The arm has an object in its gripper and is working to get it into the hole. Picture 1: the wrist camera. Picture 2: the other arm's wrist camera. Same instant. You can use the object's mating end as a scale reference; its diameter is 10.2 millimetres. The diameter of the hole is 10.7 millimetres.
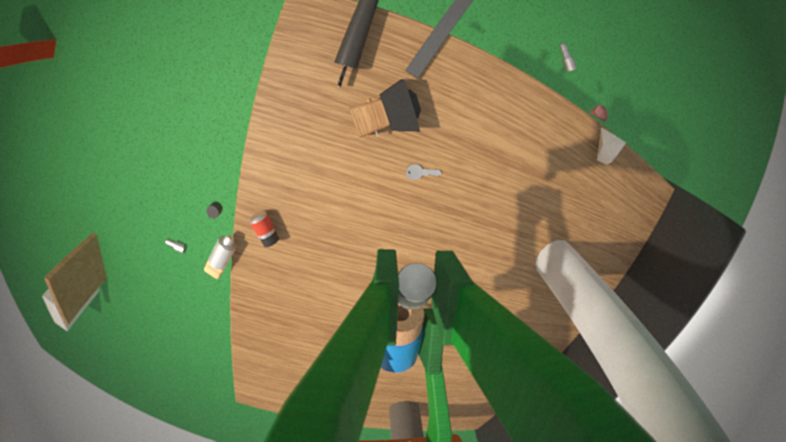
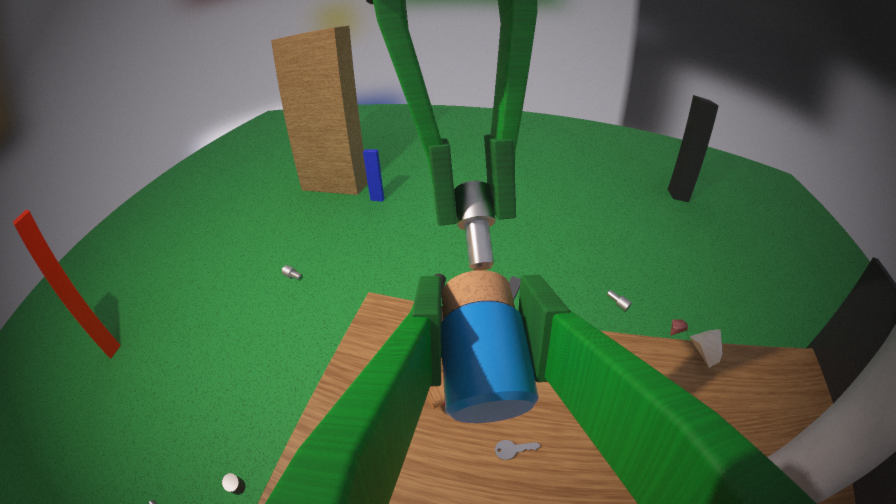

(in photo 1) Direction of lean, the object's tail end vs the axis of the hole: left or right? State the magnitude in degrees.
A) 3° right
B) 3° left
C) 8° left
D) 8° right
A
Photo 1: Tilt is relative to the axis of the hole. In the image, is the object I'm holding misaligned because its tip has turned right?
No
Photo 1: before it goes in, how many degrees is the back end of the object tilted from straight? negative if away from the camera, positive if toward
+27°
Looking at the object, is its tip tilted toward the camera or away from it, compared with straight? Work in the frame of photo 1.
away
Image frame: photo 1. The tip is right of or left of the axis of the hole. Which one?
right
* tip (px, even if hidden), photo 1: (408, 300)
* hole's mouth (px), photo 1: (399, 311)
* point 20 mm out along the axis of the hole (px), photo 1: (402, 287)
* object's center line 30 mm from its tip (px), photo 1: (415, 285)
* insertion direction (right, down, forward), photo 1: [-0.04, 0.81, 0.58]
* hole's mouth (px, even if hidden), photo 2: (475, 291)
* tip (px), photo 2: (482, 268)
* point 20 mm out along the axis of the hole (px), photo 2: (470, 253)
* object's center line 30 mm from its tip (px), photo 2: (473, 200)
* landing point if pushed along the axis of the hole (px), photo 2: (485, 289)
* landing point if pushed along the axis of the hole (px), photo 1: (406, 312)
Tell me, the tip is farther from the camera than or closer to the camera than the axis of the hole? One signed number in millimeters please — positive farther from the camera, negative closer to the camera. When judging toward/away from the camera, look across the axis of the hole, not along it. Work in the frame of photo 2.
-0.1
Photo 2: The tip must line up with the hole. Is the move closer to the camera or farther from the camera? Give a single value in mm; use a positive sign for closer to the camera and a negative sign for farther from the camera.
-0.1
